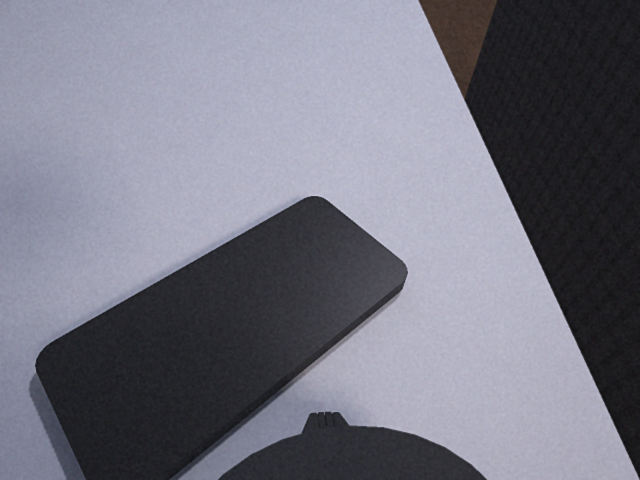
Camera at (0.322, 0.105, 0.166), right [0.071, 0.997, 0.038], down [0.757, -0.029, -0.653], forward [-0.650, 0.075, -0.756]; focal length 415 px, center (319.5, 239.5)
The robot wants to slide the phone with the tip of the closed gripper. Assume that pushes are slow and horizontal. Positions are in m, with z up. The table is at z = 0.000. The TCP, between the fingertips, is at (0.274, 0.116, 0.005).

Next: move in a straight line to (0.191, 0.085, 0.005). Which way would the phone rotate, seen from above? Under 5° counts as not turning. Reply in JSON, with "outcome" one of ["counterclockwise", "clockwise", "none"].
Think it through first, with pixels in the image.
The push goes from (324, 426) to (249, 253).
In the image, it goes mostly up.
The center of mass is at (241, 314).
The push's line passes right of the center of mass.
Pushing up, right of the center of mass, turns it counterclockwise.
Answer: {"outcome": "counterclockwise"}
